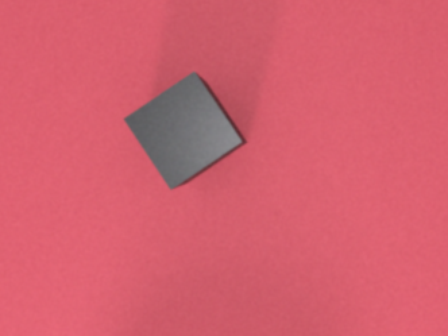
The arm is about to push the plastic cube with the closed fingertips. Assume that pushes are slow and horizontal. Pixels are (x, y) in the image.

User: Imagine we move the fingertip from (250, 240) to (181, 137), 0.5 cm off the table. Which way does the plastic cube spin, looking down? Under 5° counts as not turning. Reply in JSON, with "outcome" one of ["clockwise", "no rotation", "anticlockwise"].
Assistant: {"outcome": "clockwise"}
